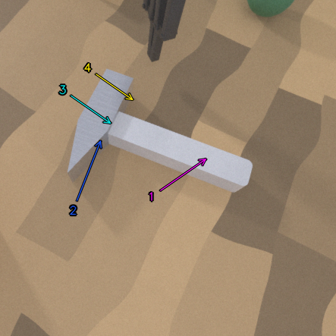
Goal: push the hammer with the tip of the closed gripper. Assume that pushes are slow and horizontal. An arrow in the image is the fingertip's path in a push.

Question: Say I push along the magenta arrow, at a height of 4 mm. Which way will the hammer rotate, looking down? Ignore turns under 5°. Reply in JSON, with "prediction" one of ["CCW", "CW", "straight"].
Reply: {"prediction": "CCW"}
